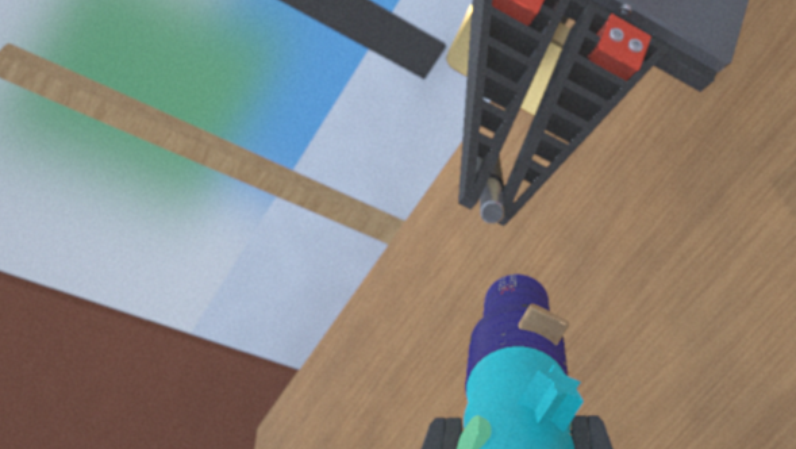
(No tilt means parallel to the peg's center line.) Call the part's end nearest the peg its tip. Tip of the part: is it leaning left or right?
Right.
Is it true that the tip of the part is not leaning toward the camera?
No
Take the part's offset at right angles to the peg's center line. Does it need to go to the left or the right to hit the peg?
left
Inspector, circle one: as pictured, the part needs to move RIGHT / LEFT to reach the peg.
Left
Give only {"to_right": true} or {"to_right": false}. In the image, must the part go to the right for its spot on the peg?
{"to_right": false}
